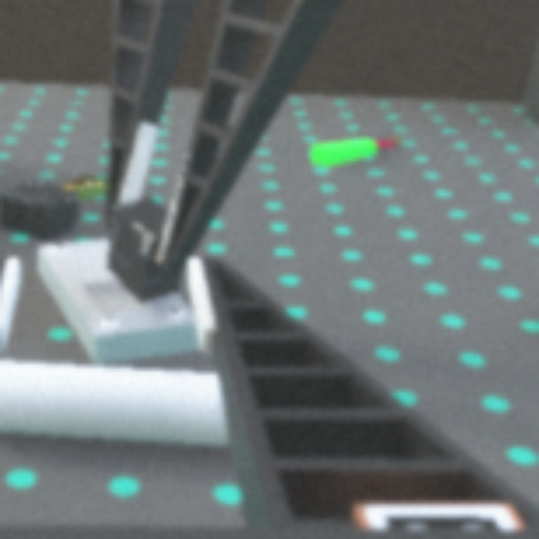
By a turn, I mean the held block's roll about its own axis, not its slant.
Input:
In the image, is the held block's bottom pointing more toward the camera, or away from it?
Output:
Away
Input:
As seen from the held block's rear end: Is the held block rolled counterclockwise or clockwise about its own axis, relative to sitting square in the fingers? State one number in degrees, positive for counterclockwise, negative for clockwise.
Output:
0
